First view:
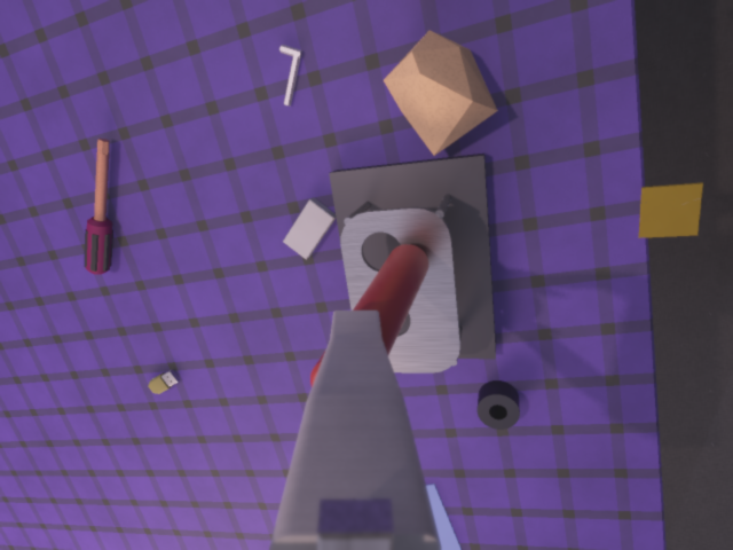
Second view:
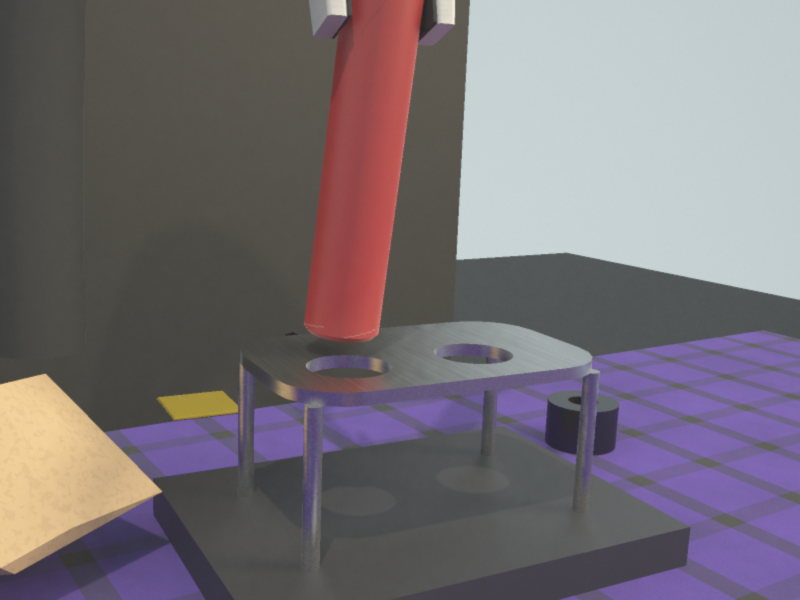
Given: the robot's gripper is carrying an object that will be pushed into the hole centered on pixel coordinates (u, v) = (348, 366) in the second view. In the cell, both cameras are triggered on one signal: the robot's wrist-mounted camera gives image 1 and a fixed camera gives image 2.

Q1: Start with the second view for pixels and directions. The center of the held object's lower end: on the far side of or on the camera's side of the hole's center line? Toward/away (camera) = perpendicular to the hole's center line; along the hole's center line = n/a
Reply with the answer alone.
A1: Far side
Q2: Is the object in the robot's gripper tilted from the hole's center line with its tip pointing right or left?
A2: Left
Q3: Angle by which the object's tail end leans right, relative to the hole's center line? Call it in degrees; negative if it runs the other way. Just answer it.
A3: 5
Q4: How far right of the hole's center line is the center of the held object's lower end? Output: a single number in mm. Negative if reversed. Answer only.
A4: -2.7
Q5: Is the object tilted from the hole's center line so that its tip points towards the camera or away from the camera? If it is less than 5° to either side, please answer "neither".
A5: neither
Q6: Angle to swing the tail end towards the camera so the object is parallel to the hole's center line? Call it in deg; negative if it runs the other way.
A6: -1
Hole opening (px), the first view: (381, 252)
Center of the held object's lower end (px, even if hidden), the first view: (409, 262)
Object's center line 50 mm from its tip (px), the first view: (385, 304)
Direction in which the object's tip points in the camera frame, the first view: [0.30, -0.42, 0.86]
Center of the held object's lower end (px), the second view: (340, 333)
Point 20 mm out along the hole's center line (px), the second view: (351, 297)
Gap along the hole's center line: 5.5 mm
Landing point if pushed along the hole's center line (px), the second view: (340, 350)
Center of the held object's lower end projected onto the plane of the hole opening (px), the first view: (411, 259)
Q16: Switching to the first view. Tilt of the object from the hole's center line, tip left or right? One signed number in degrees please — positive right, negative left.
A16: 3
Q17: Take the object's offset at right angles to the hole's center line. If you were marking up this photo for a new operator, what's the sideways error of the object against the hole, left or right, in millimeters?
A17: Right, 17.2 mm
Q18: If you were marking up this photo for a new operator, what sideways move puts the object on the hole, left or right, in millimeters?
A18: Left, 17.2 mm
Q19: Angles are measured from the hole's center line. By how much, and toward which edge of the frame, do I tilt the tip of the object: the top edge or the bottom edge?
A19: 5° toward the bottom edge
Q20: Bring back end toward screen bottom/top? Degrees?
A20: Toward screen top, 5°
